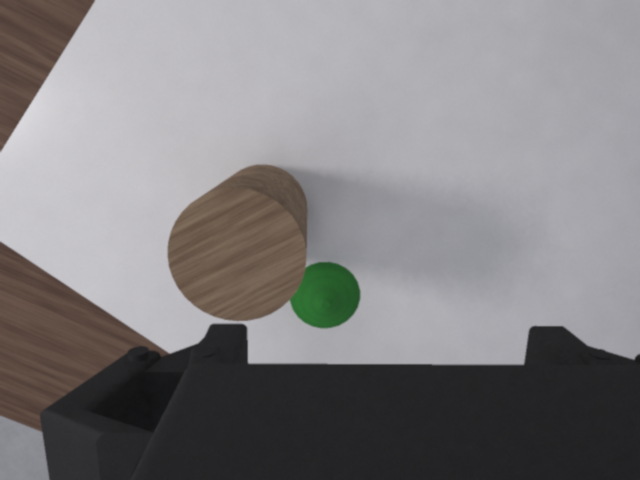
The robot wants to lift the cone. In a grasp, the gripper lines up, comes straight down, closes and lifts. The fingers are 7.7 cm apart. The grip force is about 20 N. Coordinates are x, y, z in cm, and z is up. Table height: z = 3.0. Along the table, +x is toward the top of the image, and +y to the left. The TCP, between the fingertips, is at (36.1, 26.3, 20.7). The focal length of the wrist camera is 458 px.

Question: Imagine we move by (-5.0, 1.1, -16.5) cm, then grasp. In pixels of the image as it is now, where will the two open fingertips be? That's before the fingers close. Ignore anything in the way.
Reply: (267, 300) and (384, 301)

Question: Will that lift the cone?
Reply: No

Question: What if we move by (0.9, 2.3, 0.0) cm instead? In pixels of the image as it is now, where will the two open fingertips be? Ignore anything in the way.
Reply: (160, 324) and (443, 326)

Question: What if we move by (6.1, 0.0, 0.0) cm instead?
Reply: (238, 122) and (551, 128)
